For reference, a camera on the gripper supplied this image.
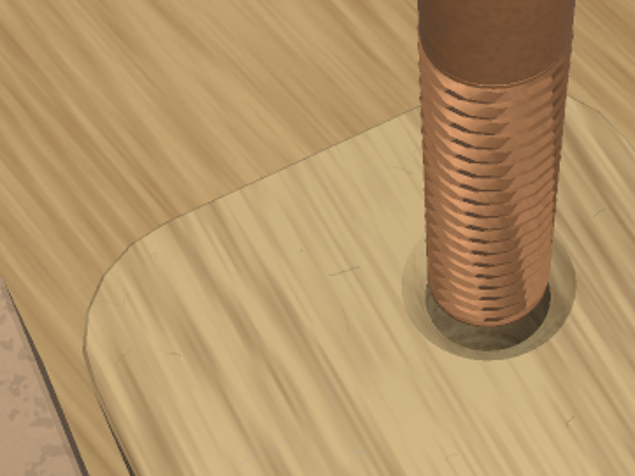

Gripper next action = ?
It's lined up and straight, so push it straight in.
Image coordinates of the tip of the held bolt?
[487, 277]
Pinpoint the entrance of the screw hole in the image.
[488, 283]
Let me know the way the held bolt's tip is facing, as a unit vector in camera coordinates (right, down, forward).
[0.10, 0.39, 0.91]
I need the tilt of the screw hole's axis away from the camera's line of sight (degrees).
31
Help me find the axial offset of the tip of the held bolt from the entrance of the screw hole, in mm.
1.1
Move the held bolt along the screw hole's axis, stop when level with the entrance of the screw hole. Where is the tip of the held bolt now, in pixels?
[487, 283]
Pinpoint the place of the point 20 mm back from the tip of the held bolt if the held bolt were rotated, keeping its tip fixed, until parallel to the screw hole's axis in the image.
[495, 124]
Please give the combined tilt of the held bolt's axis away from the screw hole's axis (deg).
1
